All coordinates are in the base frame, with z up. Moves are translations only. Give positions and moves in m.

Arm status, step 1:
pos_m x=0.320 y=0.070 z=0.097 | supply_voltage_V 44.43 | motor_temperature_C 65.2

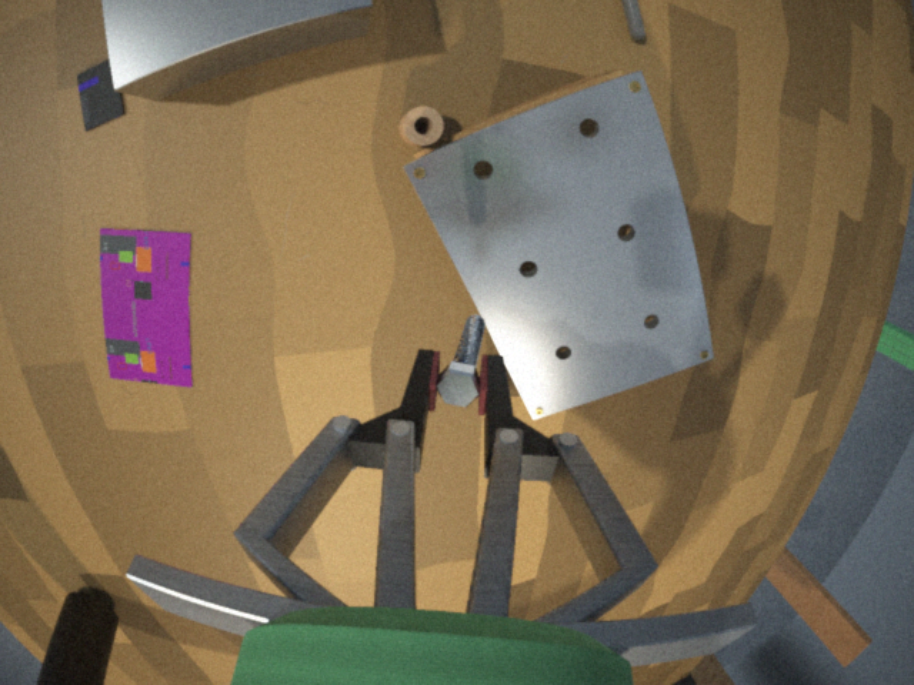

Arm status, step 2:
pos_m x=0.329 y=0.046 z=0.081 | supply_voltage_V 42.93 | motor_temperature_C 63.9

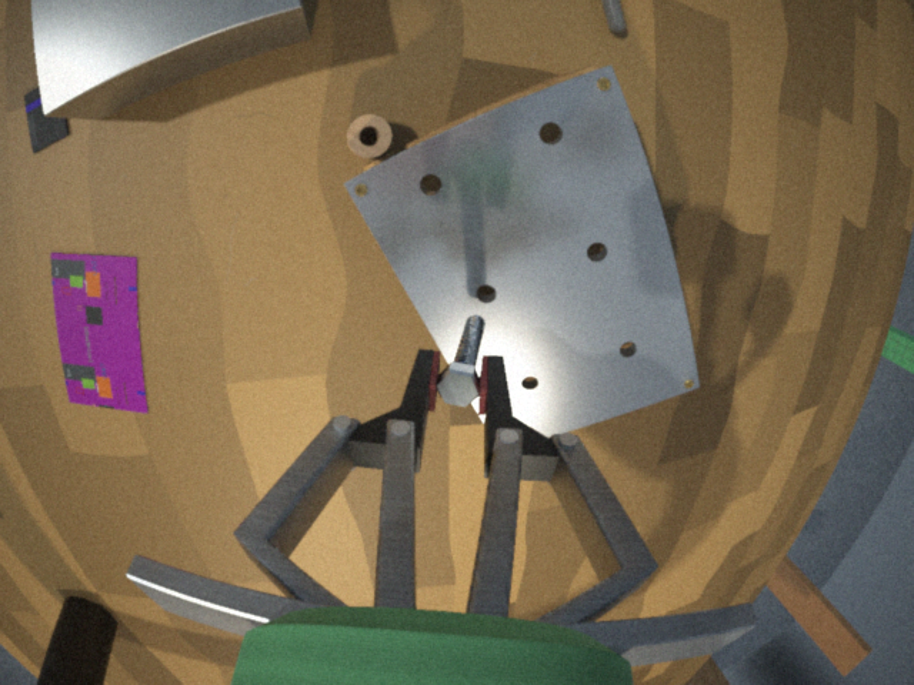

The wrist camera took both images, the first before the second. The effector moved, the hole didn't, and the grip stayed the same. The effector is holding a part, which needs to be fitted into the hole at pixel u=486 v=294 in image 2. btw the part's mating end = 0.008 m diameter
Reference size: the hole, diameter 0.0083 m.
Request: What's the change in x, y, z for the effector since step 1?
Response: x=0.009 y=-0.024 z=-0.016
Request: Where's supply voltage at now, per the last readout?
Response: 42.93 V
